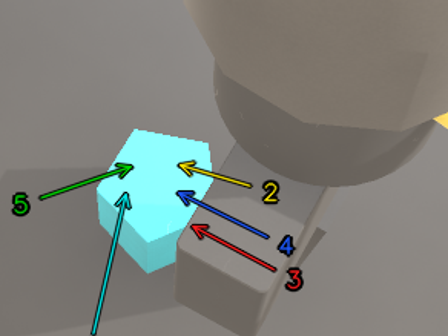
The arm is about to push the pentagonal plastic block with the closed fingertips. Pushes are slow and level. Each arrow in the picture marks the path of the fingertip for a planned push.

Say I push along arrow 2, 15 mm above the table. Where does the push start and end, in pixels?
From [250, 185] to [180, 165]

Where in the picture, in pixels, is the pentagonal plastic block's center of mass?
[160, 200]

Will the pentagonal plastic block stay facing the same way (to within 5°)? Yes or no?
No
